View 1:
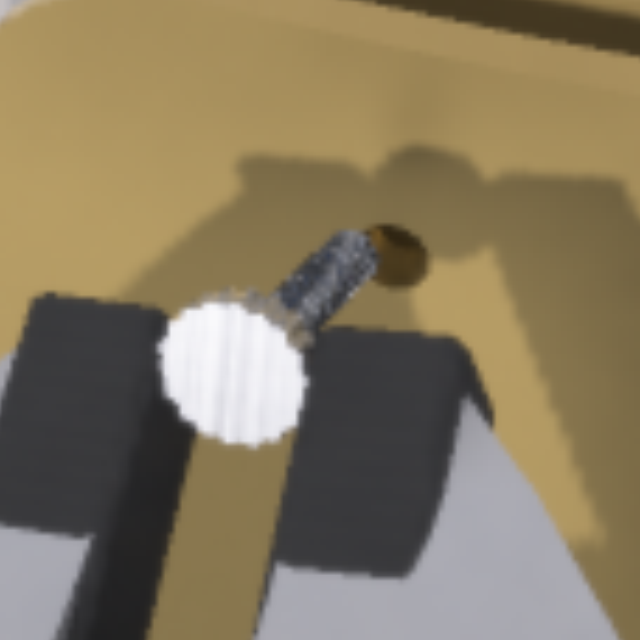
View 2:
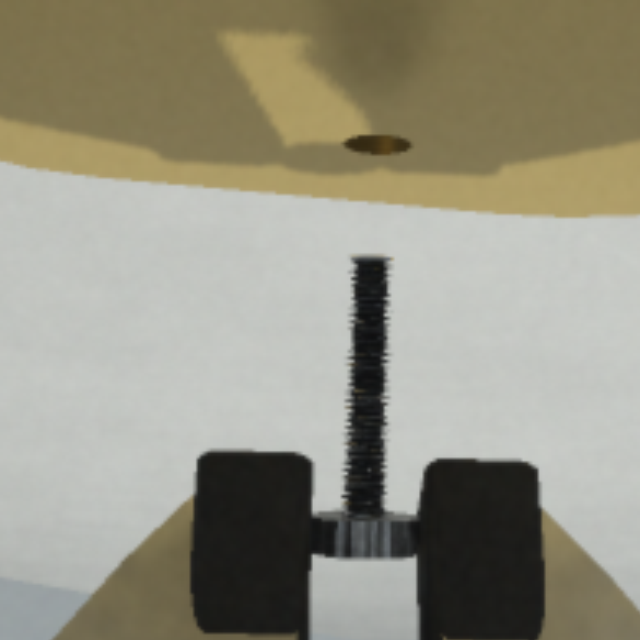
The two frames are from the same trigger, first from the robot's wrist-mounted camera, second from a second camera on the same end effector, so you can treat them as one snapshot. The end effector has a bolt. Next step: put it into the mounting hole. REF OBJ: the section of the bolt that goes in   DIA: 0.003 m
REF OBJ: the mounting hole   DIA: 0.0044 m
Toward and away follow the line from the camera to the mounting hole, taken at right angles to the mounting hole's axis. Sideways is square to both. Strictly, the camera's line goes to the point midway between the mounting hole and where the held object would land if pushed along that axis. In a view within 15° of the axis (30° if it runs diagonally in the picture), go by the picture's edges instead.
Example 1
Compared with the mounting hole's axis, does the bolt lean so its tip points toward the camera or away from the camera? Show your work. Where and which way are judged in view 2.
If it were straight, the bolt would be seen about 76° from end-on
It's seen about 89° from end-on
Its rear end leans 89 - 76 = 13° away from the camera, so its tip points toward the camera
Answer: Toward

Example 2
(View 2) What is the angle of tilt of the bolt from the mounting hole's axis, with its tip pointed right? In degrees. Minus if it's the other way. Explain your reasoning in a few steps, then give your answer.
Tip at (371, 256)
10 mm back along its center line: (366, 414)
If it were straight, that would be at (367, 412)
The difference has a component of 0.2 px left
At about 15.79 px/mm, that's 0.2 / 15.79 = 0.0 mm
Its rear end leans asin(0.0 / 10) = 0° that way
Answer: 0

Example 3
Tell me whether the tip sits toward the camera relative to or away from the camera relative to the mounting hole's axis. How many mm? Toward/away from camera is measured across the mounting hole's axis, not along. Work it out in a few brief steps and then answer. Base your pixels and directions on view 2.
View 2: tip at (371, 256), mounting hole at (377, 144)
View 1: tip at (352, 254), mounting hole at (392, 257)
Let g be the gap along the axis, d the offset away from view 2's camera, and s the offset to the right in view 2
s ≈ -0.2 mm
In view 2 it looks 7.1 mm out along the axis: 0.96 g + 0.29 d = 7.1
In view 1 it looks 0.9 mm out along the axis: 0.58 g - 0.7 d + 0.43 s = 0.9
Solving: g = 6.3 mm, d = 3.8 mm
Answer: Away, 3.8 mm

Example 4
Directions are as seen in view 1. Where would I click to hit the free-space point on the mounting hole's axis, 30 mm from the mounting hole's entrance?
(231, 581)

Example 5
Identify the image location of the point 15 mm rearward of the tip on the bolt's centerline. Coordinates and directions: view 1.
(258, 348)

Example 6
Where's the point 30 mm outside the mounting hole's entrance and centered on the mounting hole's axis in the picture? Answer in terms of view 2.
(363, 632)

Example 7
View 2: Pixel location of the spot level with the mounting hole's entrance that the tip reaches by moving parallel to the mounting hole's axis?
(374, 161)

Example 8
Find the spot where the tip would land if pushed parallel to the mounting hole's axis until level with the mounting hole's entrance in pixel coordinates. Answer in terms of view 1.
(382, 198)

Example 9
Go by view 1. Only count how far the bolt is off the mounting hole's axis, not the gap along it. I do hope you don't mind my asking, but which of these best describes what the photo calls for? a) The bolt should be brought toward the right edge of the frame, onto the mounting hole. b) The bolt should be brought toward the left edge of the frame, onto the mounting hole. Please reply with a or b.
a

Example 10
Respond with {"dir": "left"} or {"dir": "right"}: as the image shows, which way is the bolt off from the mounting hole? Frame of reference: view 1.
{"dir": "left"}
